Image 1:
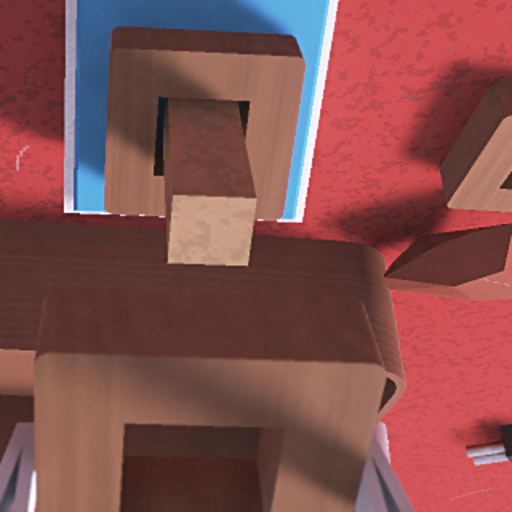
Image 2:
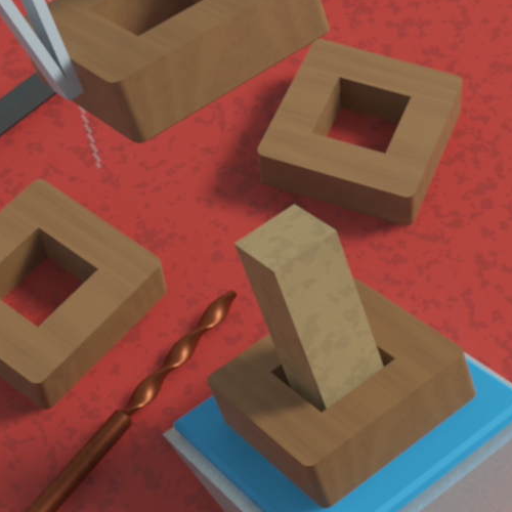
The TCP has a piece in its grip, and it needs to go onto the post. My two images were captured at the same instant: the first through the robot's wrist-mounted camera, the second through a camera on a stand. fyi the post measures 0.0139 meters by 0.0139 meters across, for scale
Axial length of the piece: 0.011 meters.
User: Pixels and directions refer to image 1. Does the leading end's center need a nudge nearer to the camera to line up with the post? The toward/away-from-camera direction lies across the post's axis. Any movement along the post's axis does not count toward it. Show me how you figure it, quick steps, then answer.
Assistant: Image 1: leading end at (193, 407), post at (211, 231)
Image 2: leading end at (181, 55), post at (284, 236)
Let g be the gap along the axis, d the offset away from image 1's camera, and s the offset to the right in image 1
s ≈ -4.8 mm
In image 1 it looks 21.8 mm out along the axis: 0.58 g + 0.81 d + 0.02 s = 21.8
In image 2 it looks 34.3 mm out along the axis: 0.83 g - 0.48 d + 0.29 s = 34.3
Solving: g = 41.5 mm, d = -2.7 mm
Answer: No
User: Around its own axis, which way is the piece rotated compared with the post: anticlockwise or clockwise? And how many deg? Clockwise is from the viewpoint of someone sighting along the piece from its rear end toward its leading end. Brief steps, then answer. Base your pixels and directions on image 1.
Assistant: Across its leading end, its midline runs from (44, 402) to (341, 412)
Matched to the post, that would run from (44, 402) to (341, 412)
So it's rolled about 0°
Answer: 0°
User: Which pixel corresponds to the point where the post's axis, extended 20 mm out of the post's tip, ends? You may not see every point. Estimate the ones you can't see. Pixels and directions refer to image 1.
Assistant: (220, 309)
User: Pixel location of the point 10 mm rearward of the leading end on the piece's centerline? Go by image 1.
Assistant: (198, 472)
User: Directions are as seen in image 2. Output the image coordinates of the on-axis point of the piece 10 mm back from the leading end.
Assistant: (161, 3)
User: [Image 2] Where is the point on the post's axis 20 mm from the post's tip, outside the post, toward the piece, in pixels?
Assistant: (251, 147)
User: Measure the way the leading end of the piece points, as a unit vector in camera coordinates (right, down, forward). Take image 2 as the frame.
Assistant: [0.25, 0.82, 0.52]
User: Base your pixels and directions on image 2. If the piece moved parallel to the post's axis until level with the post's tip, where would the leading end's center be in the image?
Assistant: (256, 248)
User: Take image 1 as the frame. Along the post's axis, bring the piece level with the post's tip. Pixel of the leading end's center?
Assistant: (181, 221)
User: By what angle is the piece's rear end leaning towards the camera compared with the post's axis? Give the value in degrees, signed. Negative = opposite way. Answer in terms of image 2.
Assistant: 0
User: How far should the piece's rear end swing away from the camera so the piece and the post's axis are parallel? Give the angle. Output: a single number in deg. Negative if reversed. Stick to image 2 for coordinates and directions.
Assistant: 0
